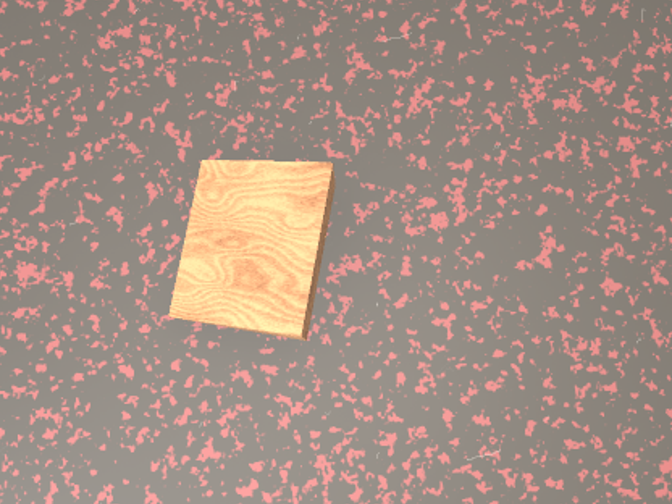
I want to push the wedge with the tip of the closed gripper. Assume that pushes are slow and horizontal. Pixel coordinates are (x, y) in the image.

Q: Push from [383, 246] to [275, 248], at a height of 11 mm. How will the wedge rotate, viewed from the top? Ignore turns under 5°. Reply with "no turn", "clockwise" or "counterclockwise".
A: no turn
